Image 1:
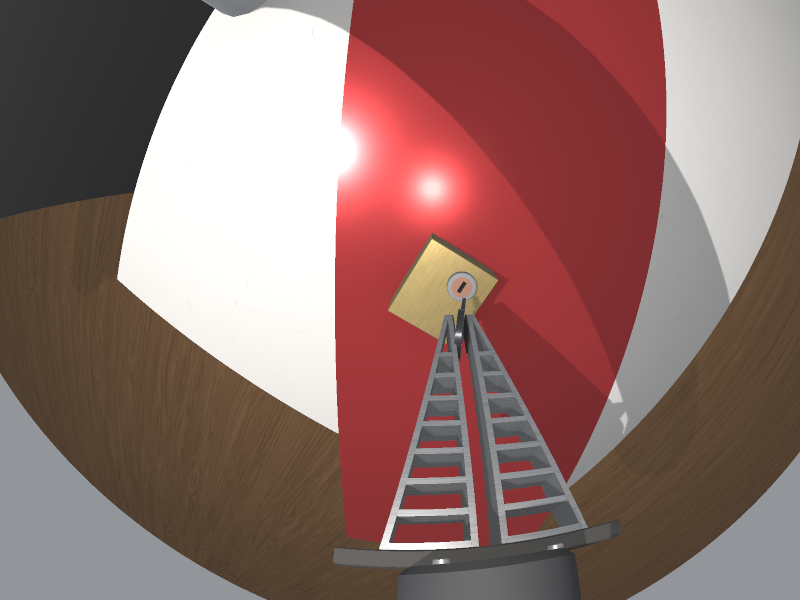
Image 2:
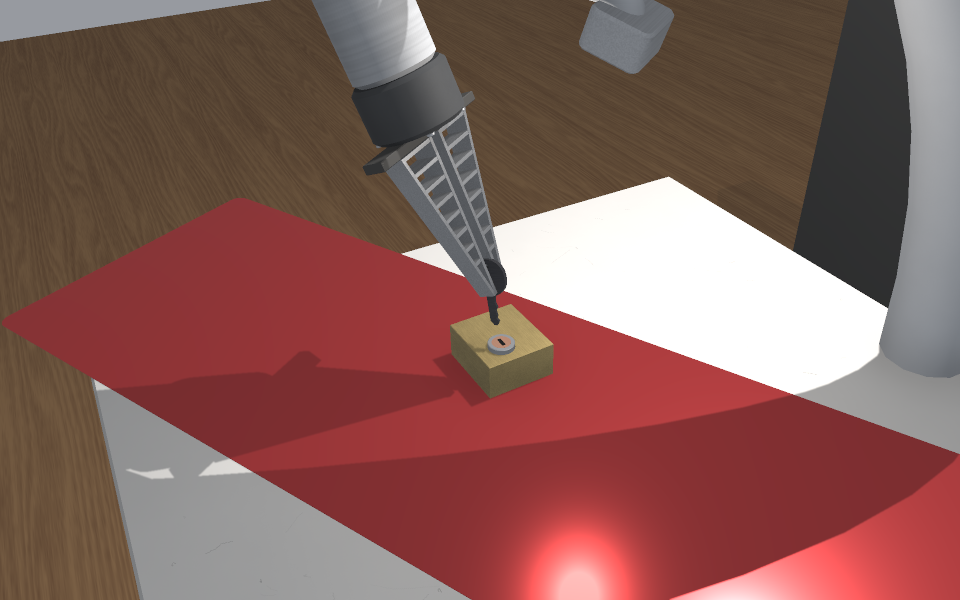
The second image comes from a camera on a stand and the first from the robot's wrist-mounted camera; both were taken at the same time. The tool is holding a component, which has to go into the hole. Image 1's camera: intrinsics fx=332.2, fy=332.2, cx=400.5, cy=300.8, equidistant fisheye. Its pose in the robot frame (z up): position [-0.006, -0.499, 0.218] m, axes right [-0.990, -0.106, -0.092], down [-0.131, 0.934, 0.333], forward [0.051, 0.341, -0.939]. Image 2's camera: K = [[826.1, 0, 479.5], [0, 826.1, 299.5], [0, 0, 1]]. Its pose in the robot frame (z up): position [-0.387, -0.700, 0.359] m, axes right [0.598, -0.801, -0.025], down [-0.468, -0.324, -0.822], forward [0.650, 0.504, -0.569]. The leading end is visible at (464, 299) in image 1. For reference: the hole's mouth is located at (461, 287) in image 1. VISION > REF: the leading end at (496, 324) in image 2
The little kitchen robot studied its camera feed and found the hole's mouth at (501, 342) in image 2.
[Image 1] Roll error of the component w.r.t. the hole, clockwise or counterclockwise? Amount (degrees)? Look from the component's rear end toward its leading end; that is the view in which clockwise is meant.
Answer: 31° counterclockwise

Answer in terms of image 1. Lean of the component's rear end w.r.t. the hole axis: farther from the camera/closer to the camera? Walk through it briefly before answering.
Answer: Leading end at (464, 299)
30 mm back along its center line: (460, 330)
If it were straight, that would be at (469, 319)
The difference has a component of 9.9 px farther from the camera
At about 1.8 px/mm, that's 9.9 / 1.8 = 5.5 mm
Its rear end leans asin(5.5 / 30) = 11° that way, so its leading end points closer to the camera
Final answer: Farther

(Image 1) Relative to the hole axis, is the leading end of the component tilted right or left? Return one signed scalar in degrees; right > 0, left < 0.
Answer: 12

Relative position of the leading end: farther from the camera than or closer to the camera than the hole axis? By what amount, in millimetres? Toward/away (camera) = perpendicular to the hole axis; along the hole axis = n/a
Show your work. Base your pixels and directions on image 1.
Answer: Image 1: leading end at (464, 299), hole at (461, 287)
Image 2: leading end at (496, 324), hole at (501, 342)
Let g be the gap along the axis, d the offset away from image 1's camera, and s the offset to the right in image 1
s ≈ -0.5 mm
In image 1 it looks 7.2 mm out along the axis: 0.3 g + 0.95 d = 7.2
In image 2 it looks 11.6 mm out along the axis: 0.79 g + 0.13 d - 0.6 s = 11.6
Solving: g = 13.8 mm, d = 3.2 mm
Final answer: 3.2 mm farther
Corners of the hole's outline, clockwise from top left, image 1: (463, 281), (466, 283), (460, 293), (456, 291)
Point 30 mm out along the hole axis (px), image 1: (466, 303)
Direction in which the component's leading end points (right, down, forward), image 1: [0.23, -0.54, 0.81]
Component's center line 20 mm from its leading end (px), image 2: (492, 296)
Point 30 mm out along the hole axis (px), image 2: (500, 305)
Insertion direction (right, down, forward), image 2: [0.03, 0.82, 0.57]
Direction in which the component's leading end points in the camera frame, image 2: [0.16, 0.92, 0.35]
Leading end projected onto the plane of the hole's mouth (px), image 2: (496, 341)
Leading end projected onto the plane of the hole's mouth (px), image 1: (462, 292)
